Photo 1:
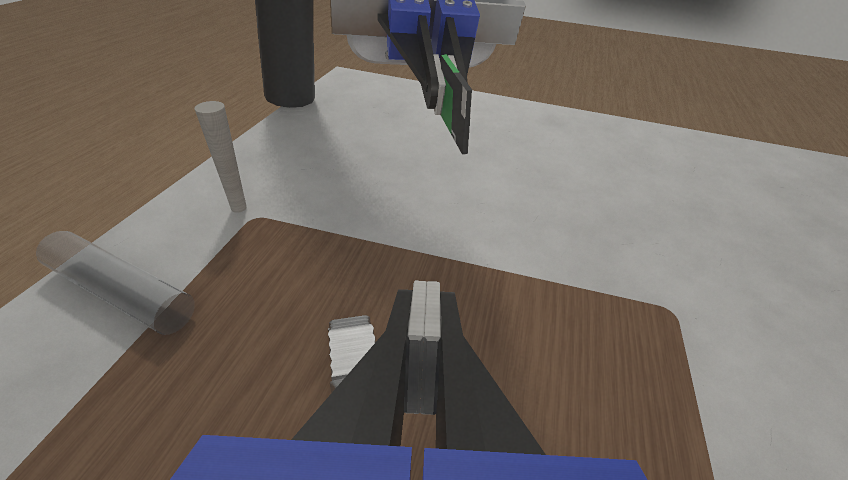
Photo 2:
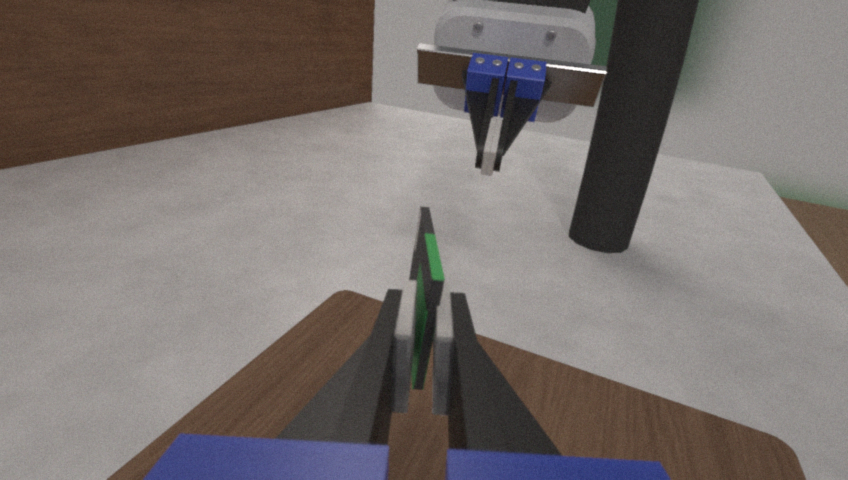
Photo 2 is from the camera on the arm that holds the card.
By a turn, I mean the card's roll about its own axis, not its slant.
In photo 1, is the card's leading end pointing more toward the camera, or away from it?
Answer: toward

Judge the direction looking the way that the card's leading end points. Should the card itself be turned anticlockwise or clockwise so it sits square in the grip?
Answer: anticlockwise
